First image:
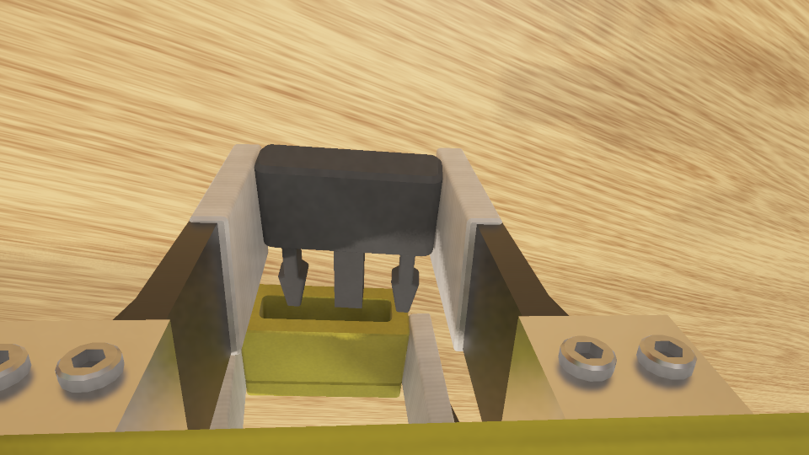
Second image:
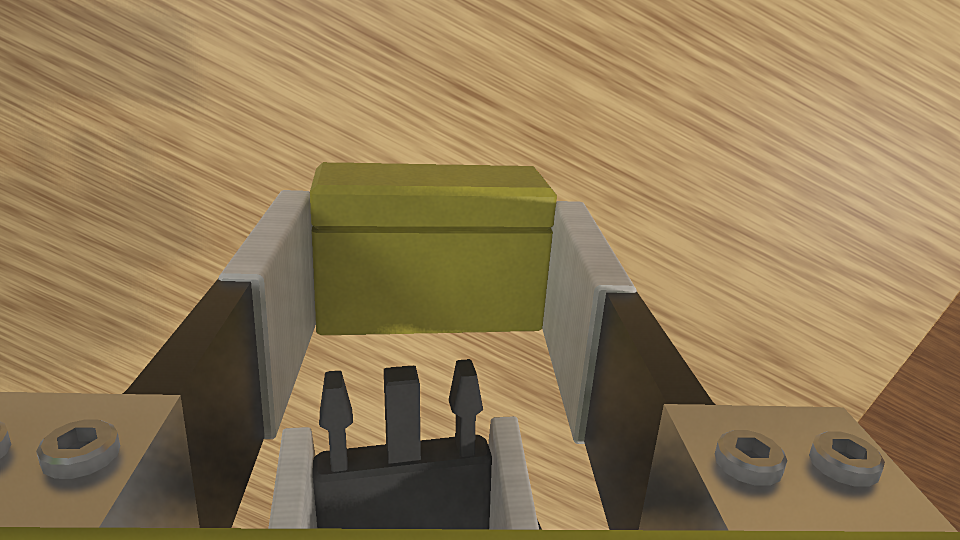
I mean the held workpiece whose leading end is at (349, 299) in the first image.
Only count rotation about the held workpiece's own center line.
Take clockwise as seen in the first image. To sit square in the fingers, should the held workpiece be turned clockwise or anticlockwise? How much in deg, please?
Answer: 5° anticlockwise
